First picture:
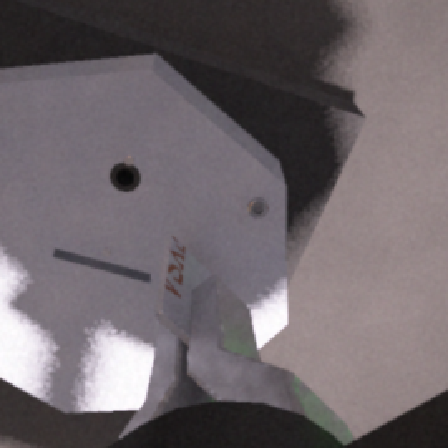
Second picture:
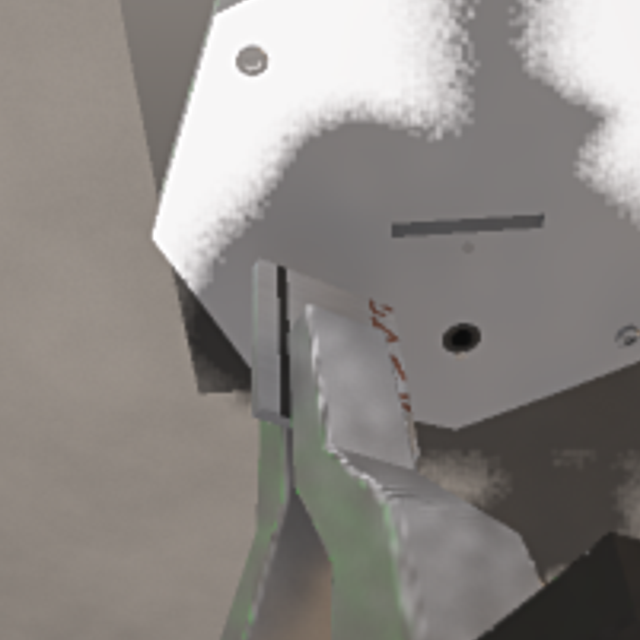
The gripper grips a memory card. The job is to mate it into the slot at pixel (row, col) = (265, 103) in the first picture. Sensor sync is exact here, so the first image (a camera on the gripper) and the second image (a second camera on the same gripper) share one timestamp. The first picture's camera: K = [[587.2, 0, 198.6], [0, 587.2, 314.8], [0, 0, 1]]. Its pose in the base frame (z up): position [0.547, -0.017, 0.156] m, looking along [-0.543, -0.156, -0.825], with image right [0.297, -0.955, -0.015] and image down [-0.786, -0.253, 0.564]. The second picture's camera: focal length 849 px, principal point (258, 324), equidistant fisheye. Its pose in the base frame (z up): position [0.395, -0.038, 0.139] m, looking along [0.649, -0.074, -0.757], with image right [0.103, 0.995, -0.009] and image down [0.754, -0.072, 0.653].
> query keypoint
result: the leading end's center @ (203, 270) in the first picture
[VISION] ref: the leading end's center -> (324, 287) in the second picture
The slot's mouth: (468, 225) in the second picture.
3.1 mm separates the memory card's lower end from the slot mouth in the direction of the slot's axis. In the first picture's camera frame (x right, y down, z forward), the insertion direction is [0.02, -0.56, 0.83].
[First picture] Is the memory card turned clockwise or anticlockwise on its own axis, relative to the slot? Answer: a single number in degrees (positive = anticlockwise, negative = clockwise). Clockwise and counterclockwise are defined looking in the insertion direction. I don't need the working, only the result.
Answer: -31
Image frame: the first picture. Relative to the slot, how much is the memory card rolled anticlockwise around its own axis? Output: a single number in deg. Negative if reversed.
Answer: -31
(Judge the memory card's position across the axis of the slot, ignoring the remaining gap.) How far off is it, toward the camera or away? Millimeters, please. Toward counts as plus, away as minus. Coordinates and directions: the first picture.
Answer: +5 mm
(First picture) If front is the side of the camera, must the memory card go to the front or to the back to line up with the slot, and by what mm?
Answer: To the back, 5 mm.
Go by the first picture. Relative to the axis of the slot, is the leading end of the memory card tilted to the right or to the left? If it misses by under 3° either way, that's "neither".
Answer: neither
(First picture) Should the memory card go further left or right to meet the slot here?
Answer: left
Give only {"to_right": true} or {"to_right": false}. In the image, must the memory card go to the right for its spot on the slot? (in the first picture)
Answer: {"to_right": false}
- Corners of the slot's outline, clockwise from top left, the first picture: (54, 247), (152, 274), (149, 283), (52, 257)
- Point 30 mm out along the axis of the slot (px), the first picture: (81, 338)
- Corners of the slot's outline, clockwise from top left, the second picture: (391, 223), (544, 214), (542, 228), (391, 237)
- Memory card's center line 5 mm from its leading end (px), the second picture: (326, 307)
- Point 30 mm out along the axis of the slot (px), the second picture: (510, 355)
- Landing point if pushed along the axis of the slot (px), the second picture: (323, 275)
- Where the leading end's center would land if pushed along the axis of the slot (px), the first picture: (203, 264)
